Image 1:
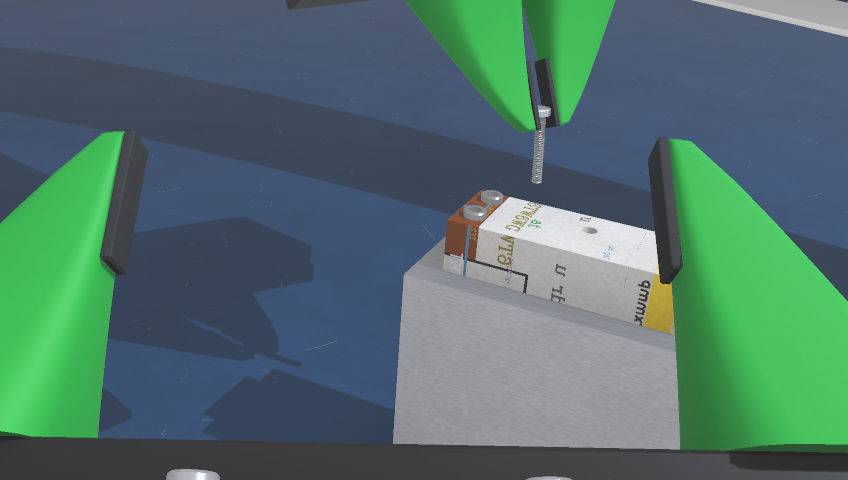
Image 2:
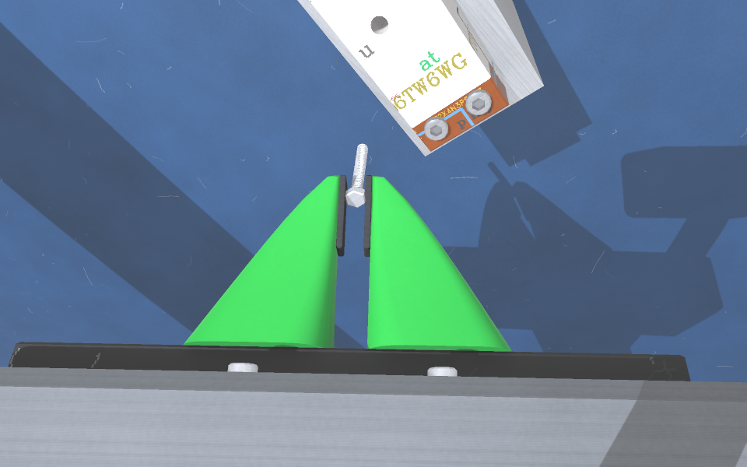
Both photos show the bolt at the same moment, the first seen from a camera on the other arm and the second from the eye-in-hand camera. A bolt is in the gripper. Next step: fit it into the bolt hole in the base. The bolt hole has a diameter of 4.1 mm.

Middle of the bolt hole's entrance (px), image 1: [589, 230]
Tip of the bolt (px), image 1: [536, 181]
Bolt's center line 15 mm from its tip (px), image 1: [539, 132]
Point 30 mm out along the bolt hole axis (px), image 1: [609, 118]
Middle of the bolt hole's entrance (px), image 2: [379, 25]
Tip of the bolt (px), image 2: [362, 148]
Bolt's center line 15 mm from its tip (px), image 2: [358, 181]
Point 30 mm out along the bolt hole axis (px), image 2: [362, 81]
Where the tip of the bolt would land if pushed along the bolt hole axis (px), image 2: [362, 147]
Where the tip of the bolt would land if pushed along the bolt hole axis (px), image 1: [536, 182]

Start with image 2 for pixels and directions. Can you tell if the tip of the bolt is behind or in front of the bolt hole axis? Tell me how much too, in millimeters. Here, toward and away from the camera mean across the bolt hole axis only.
Behind, 32.2 mm

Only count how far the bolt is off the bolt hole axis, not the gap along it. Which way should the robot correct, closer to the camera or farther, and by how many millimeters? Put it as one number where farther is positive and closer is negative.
-32.2 mm

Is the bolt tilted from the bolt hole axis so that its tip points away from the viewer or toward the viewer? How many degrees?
Toward, 1 degree

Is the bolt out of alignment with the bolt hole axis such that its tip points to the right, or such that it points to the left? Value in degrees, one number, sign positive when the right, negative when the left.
-3

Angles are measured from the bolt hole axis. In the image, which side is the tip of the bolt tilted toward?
Left

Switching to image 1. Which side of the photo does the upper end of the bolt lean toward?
The left.
